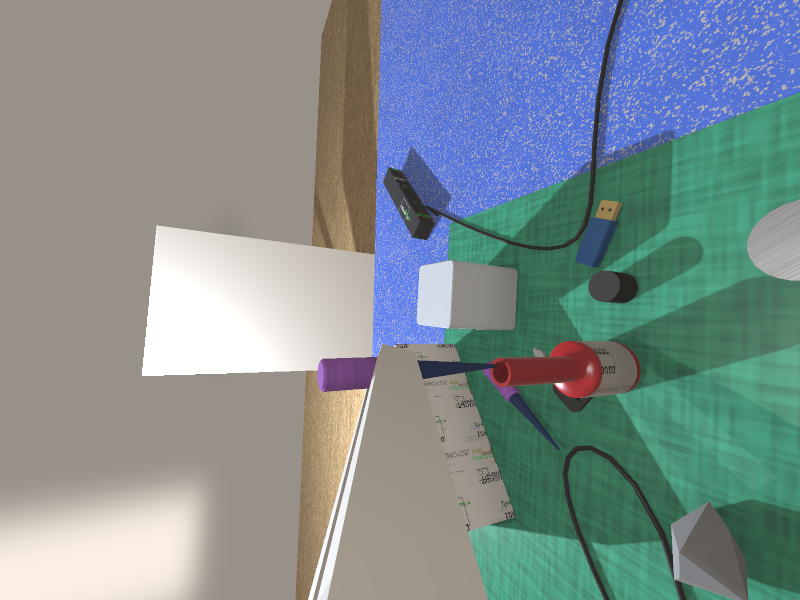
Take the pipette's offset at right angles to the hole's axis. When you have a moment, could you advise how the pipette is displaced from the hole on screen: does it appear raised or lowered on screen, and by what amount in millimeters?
Raised, 3.4 mm
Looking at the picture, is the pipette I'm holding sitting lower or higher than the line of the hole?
higher
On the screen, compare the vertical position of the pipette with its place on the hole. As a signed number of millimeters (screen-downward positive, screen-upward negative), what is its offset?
-3.4 mm
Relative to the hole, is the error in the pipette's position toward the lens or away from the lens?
Away from the lens
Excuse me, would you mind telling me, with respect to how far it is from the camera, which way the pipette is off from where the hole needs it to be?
Too far from the camera
